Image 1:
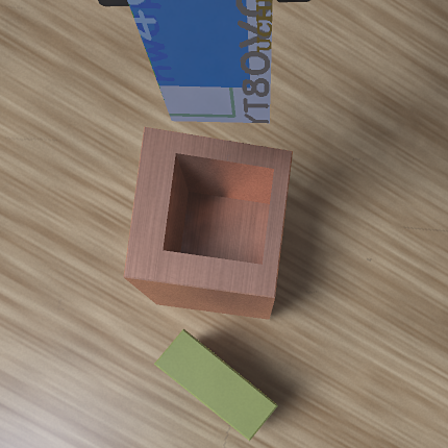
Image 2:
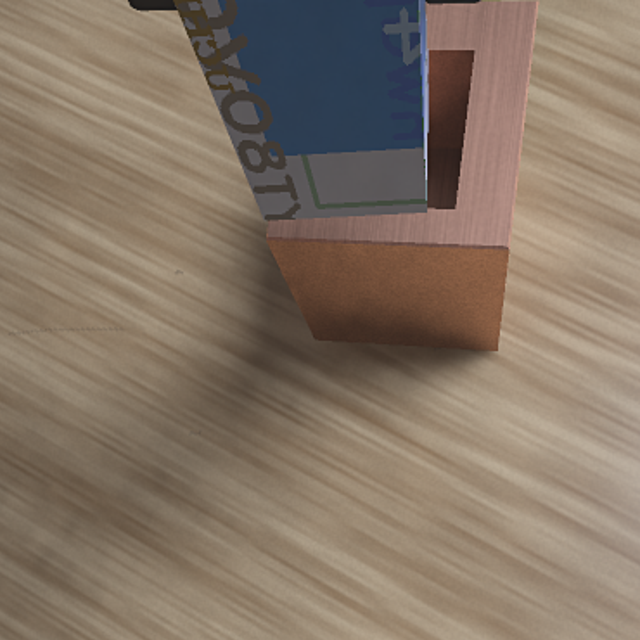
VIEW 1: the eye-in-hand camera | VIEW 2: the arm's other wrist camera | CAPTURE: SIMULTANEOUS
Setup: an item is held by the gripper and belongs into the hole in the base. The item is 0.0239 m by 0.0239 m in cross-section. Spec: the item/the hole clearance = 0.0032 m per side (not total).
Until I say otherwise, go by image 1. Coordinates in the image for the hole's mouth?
(219, 209)

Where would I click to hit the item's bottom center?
(221, 74)

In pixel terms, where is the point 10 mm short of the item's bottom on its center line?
(214, 28)

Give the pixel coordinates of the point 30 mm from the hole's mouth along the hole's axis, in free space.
(203, 126)

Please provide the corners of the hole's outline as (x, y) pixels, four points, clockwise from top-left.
(175, 153), (274, 168), (262, 264), (162, 250)

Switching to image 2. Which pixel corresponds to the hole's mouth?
(384, 128)

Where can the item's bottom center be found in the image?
(346, 143)

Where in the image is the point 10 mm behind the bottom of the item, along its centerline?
(331, 63)

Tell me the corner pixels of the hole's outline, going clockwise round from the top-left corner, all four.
(315, 49), (475, 49), (455, 209), (295, 204)

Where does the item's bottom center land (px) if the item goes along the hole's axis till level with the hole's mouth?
(370, 245)

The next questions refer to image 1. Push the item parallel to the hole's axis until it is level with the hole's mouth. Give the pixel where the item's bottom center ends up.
(227, 137)

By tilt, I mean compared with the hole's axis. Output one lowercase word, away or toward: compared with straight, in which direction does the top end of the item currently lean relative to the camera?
toward

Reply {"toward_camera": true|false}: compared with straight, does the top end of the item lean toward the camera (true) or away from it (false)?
{"toward_camera": true}

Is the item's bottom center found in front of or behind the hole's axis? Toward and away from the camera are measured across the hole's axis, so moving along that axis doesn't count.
behind

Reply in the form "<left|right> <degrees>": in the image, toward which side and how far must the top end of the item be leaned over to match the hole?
right 2

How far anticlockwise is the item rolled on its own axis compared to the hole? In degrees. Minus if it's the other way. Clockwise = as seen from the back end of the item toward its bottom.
7

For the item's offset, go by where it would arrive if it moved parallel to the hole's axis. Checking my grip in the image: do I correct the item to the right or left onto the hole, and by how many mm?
Left, 6 mm

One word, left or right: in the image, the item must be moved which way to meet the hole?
left

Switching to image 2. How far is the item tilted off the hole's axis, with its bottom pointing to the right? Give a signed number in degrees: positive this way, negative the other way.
-2

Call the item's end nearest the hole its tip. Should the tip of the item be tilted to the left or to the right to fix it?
The tip should be tilted to the right.
